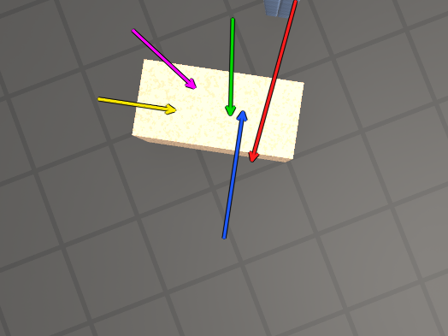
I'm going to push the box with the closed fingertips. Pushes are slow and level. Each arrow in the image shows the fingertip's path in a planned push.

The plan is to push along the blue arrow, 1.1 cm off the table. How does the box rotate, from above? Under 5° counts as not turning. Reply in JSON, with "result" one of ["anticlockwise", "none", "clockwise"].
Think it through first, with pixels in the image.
The push goes from [224, 237] to [242, 112].
In the image, it goes mostly up.
The center of mass is at [220, 114].
The push's line passes right of the center of mass.
Pushing up, right of the center of mass, turns it counterclockwise.
Answer: {"result": "anticlockwise"}
